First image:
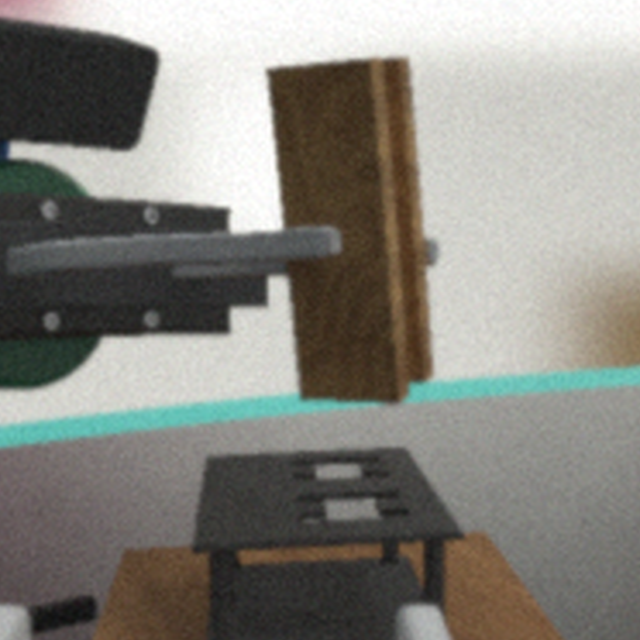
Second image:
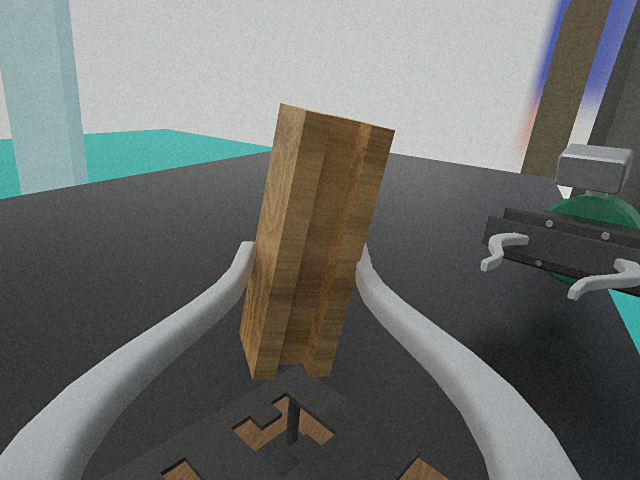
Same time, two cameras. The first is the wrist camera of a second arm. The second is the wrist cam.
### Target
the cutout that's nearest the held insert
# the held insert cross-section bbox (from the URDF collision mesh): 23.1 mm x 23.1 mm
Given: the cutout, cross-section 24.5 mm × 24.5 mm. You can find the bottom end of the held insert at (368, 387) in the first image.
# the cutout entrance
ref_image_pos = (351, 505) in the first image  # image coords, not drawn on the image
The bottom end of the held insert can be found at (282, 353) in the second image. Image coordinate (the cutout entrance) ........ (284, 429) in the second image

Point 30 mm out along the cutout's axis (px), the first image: (347, 374)
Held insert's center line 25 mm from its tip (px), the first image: (359, 277)
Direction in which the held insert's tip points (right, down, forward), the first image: [0.11, 0.90, 0.42]
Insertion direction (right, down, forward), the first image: [0.05, 0.95, 0.32]
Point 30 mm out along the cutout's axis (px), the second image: (291, 353)
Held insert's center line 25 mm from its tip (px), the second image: (298, 281)
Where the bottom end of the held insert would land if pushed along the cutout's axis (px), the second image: (277, 420)
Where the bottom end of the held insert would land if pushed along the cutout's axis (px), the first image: (371, 505)

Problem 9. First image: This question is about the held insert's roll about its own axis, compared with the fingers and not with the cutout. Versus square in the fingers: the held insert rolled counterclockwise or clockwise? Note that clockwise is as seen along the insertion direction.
Counterclockwise

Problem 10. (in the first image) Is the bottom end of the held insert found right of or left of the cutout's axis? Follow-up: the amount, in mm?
4 mm right

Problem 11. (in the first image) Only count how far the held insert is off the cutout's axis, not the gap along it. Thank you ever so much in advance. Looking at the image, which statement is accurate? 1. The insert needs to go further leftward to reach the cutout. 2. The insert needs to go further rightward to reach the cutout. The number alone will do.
1

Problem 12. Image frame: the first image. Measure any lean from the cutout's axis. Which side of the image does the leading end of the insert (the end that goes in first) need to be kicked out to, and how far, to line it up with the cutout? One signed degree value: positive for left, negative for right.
3°

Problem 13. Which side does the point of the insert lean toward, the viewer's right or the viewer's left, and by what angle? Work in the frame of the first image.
The viewer's right, 3°

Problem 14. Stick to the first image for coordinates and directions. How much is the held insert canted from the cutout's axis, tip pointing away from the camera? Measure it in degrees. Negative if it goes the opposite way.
7

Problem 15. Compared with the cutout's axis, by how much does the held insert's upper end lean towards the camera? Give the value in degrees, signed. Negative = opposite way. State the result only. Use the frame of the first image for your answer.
7

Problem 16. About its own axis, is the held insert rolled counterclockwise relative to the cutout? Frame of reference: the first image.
No

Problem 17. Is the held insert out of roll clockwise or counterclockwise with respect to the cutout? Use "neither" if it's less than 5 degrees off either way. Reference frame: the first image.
Clockwise

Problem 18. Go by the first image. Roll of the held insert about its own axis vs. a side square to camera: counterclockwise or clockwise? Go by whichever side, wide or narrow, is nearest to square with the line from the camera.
Clockwise
